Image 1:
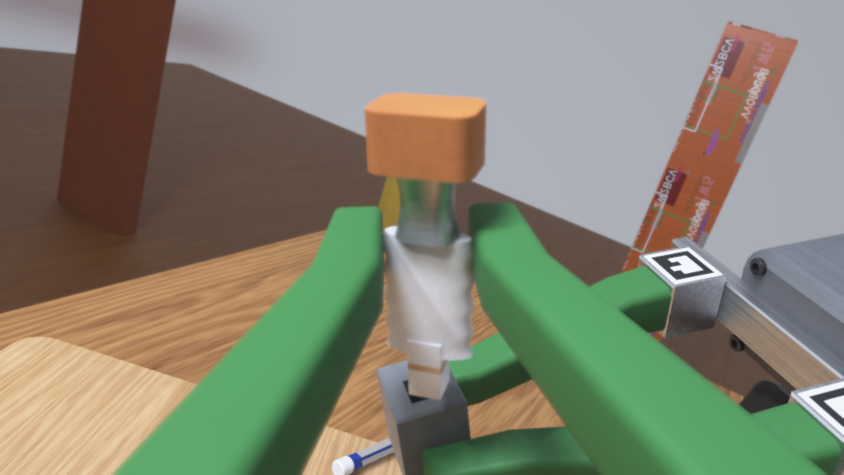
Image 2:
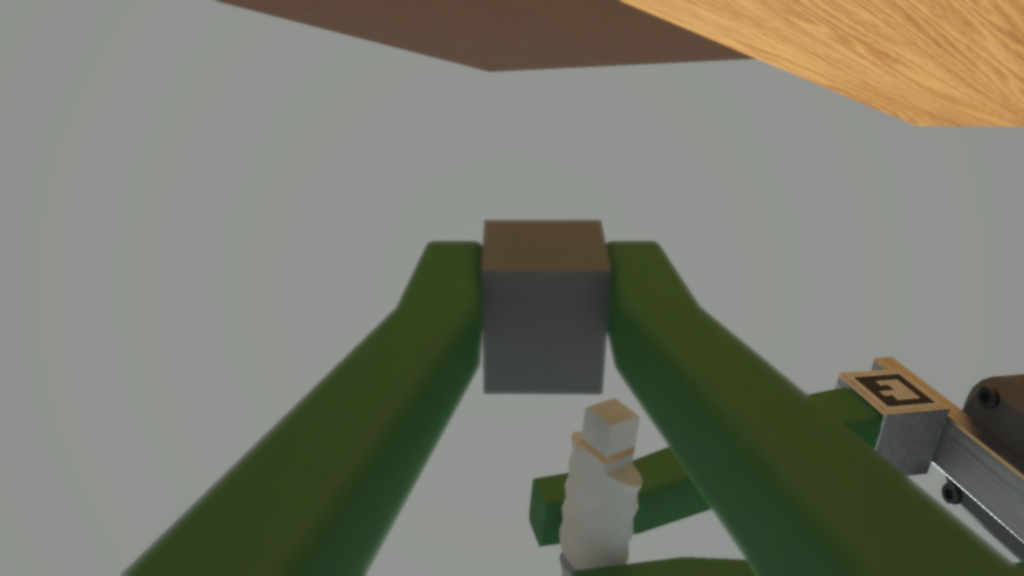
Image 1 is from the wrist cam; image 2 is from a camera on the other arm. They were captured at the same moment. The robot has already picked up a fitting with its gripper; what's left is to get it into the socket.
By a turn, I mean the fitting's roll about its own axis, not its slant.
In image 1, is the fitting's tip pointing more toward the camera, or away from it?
Away
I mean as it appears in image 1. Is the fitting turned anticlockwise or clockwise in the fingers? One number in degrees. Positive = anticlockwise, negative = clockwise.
-20
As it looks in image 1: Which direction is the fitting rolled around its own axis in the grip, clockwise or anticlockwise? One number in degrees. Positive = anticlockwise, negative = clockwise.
-20
